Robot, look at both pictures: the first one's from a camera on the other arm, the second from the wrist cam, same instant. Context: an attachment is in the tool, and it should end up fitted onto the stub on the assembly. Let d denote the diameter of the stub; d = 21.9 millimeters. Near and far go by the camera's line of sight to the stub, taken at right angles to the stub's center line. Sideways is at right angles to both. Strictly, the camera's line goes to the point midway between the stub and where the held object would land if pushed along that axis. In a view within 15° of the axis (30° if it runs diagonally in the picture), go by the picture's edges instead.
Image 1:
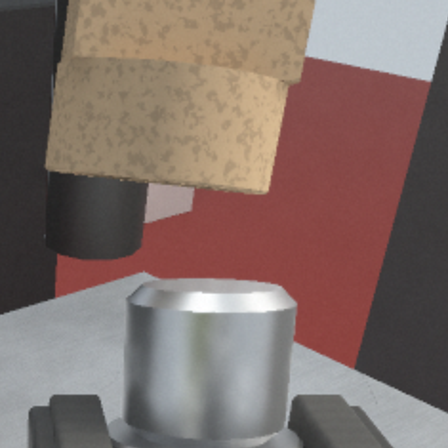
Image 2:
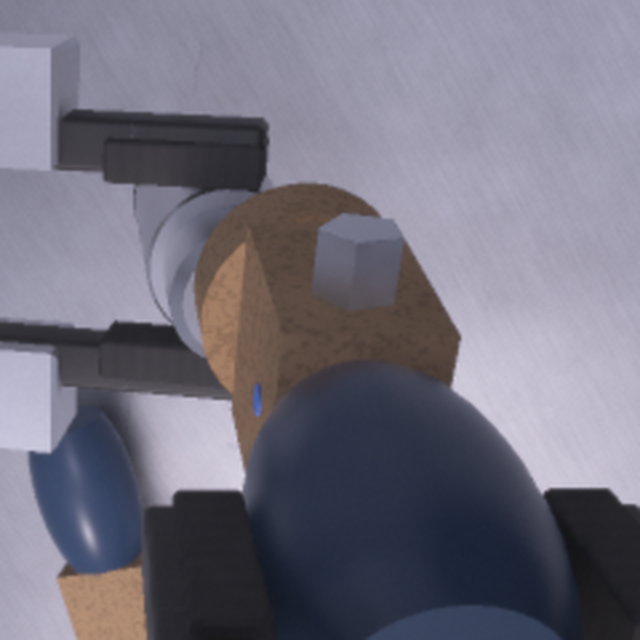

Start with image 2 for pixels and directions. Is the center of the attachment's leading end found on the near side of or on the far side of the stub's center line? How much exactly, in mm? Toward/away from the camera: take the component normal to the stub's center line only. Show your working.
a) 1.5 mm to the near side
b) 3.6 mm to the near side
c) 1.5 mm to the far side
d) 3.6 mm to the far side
Image 2: leading end at [296, 282], stub at [240, 302]
Image 1: leading end at [154, 181], stub at [210, 285]
Let g be the gap along the axis, d the offset away from image 2's camera, and s the offset to the right in image 2
s ≈ 8.6 mm
In image 2 it looks 0.3 mm out along the axis: 0.32 g + 0.94 d - 0.06 s = 0.3
In image 1 it looks 13.4 mm out along the axis: 0.99 g + 0.07 d + 0.08 s = 13.4
Solving: g = 13.1 mm, d = -3.6 mm
So: b
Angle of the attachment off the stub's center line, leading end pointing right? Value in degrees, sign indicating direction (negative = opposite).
3
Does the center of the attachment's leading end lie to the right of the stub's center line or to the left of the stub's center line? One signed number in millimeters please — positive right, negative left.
8.6
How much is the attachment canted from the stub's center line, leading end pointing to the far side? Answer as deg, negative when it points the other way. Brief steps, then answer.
Leading end at [296, 282]
50 mm back along its center line: [360, 460]
If it were straight, that would be at [366, 415]
The difference has a component of 39.5 px to the far side
At about 8.13 px/mm, that's 39.5 / 8.13 = 4.9 mm
Its back end leans asin(4.9 / 50) = 6° that way, so its leading end points to the near side
So: -6
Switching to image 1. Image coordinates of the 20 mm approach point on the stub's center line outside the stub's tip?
[222, 123]
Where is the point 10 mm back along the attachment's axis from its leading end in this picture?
[166, 102]
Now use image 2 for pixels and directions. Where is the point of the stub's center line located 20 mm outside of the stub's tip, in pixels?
[257, 345]
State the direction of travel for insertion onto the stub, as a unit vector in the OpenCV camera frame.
[0.01, -0.46, 0.89]
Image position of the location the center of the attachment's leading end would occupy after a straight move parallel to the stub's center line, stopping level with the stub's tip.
[283, 258]
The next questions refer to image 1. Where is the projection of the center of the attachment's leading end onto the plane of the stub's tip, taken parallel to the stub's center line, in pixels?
[149, 280]
